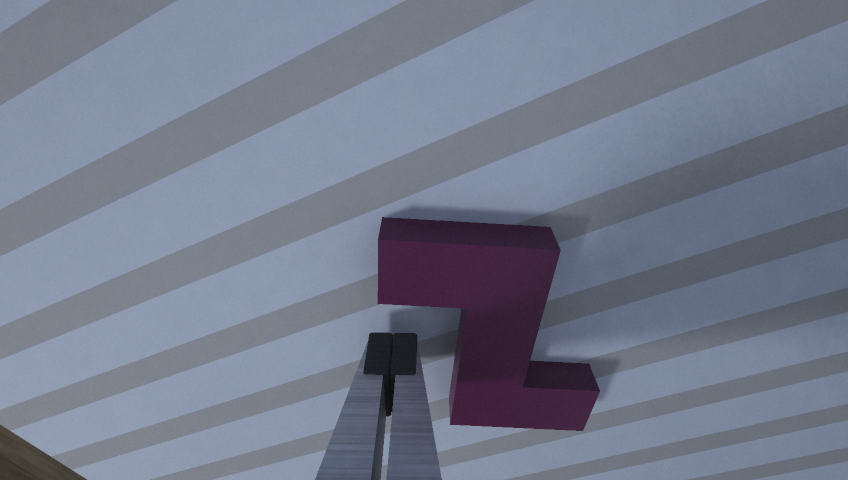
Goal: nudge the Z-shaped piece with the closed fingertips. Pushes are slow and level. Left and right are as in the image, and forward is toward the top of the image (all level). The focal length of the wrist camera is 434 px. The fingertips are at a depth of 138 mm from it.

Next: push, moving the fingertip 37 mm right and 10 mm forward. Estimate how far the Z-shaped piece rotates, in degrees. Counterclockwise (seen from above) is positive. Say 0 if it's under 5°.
0
